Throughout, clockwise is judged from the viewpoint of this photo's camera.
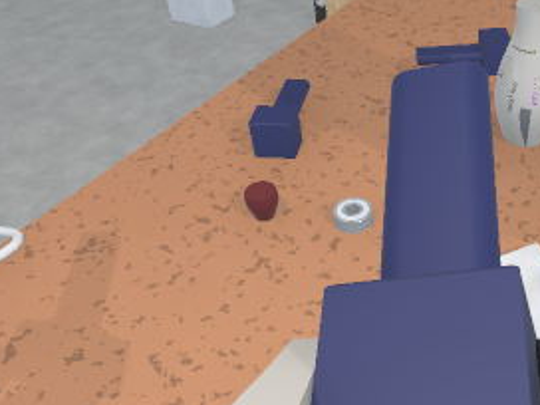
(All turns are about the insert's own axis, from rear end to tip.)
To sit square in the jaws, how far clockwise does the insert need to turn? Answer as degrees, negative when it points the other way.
13
